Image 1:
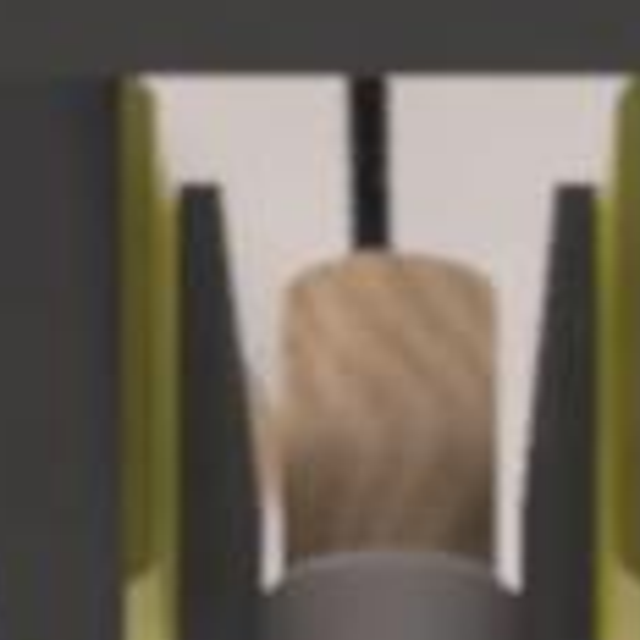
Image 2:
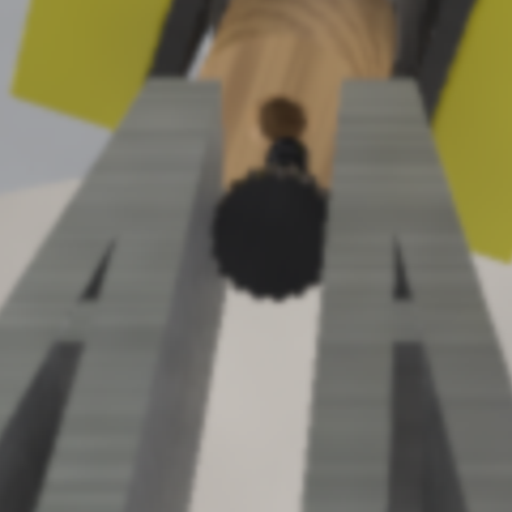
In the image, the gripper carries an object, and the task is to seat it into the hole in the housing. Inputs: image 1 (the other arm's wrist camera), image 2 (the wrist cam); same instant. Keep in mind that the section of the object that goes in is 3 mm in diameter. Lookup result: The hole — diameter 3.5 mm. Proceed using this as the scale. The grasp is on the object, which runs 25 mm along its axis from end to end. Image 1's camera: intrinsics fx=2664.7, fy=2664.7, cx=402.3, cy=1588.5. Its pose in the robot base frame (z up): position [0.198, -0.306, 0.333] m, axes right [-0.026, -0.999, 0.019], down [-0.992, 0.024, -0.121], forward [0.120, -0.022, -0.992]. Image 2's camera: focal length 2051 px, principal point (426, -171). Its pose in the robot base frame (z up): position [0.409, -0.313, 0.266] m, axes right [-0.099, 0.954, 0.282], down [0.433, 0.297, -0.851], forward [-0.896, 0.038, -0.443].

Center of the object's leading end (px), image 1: (371, 255)
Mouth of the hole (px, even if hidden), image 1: (390, 302)
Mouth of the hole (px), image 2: (280, 124)
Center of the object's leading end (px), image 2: (288, 156)
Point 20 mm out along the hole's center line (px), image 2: (232, 266)
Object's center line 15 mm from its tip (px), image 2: (280, 200)
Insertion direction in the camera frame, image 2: [0.07, -0.28, 0.96]
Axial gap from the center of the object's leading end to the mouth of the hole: 3.0 mm
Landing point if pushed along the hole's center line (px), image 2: (294, 137)
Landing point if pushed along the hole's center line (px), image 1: (371, 306)
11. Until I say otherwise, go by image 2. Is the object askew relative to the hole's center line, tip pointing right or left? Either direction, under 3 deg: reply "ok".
ok
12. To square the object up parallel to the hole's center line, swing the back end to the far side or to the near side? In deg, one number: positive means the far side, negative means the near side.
+17
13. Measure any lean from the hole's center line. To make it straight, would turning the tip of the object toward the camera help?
Yes
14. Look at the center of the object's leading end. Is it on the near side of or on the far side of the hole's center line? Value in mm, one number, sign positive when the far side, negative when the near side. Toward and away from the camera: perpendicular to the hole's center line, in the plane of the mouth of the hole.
+0.6
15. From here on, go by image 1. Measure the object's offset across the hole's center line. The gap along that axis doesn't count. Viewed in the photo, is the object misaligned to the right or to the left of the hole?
Left
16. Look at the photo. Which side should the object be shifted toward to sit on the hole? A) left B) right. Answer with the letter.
B
